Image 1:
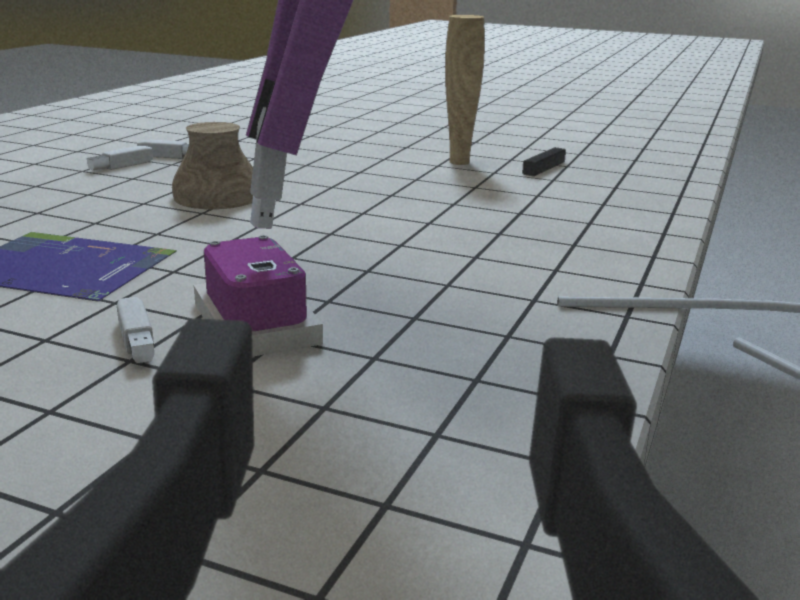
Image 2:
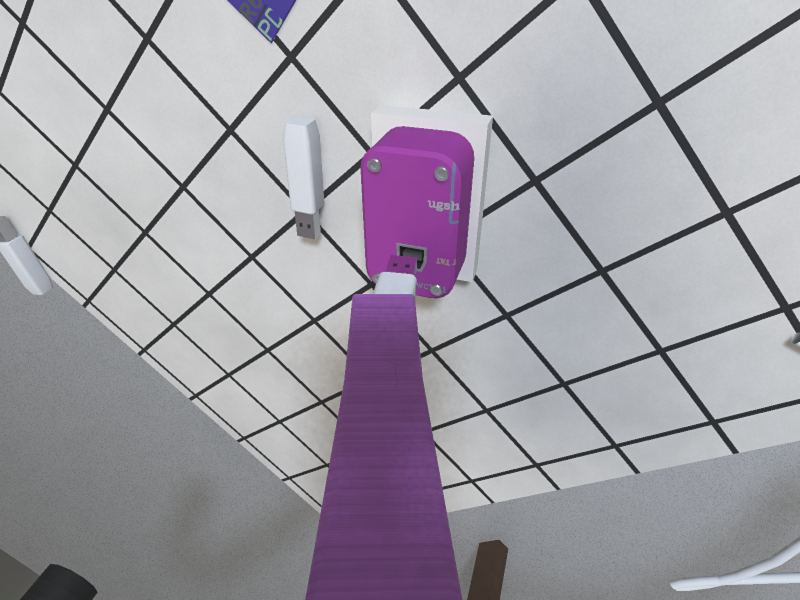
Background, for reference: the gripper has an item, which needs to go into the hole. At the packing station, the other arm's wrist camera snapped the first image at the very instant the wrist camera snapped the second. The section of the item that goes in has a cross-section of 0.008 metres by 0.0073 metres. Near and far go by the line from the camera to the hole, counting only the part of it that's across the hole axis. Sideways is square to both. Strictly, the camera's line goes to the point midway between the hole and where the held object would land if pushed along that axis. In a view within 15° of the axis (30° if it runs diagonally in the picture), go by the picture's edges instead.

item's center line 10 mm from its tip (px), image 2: [398, 284]
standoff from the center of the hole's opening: 14.4 mm
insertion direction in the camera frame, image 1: [-0.02, 0.92, 0.39]
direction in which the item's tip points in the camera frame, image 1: [-0.16, 0.94, 0.29]
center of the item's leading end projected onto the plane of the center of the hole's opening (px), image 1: [263, 260]
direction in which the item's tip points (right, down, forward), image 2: [0.15, -0.57, 0.81]
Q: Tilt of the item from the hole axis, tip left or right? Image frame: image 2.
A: left
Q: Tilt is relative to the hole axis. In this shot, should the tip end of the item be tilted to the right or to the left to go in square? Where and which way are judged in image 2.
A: It should be tilted to the right.
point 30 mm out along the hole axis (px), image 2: [380, 311]
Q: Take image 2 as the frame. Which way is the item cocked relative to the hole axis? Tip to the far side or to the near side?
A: far side
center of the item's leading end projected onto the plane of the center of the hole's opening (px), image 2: [417, 242]
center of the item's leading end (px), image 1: [262, 226]
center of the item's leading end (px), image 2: [403, 266]
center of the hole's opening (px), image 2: [411, 257]
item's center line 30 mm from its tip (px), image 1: [271, 151]
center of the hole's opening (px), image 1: [263, 266]
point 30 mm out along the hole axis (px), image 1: [259, 192]
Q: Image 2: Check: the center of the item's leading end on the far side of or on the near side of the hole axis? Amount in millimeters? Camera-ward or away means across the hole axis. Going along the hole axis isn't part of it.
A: near side, 6.4 mm
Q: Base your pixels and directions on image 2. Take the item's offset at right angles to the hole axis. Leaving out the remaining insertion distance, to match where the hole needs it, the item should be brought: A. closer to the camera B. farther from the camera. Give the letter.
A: B
